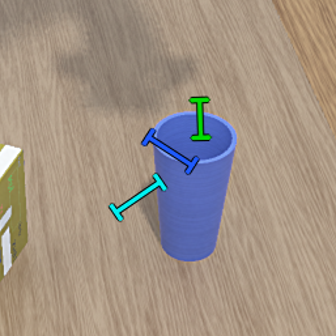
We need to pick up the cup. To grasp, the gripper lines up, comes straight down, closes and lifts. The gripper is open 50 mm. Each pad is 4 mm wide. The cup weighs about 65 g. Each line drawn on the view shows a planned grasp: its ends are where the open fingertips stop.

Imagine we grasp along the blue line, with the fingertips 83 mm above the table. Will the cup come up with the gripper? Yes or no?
Yes
